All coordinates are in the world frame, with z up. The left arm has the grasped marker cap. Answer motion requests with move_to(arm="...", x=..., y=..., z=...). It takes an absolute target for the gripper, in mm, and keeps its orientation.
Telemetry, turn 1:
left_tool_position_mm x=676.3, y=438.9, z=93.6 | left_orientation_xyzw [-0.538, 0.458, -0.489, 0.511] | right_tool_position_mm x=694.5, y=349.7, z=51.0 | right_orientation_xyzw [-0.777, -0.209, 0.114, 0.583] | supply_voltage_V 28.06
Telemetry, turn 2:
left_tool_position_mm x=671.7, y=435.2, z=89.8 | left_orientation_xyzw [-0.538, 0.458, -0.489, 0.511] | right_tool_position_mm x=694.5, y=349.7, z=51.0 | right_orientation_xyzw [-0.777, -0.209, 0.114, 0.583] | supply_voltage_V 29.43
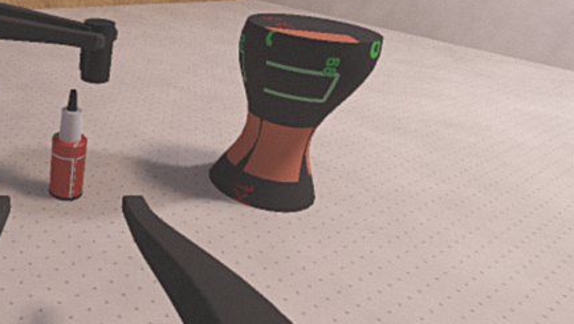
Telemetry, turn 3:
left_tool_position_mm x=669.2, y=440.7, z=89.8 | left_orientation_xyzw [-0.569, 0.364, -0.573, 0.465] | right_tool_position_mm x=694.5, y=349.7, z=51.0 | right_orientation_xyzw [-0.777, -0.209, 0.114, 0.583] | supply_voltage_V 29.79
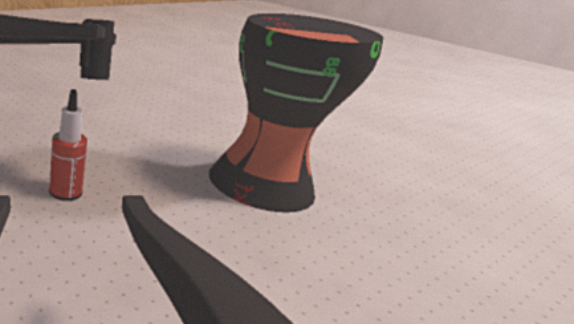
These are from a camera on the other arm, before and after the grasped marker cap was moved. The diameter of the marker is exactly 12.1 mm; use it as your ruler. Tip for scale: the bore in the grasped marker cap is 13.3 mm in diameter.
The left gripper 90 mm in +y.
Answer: move_to(arm="left", x=669.2, y=530.7, z=89.8)
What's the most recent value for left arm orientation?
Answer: [-0.569, 0.364, -0.573, 0.465]
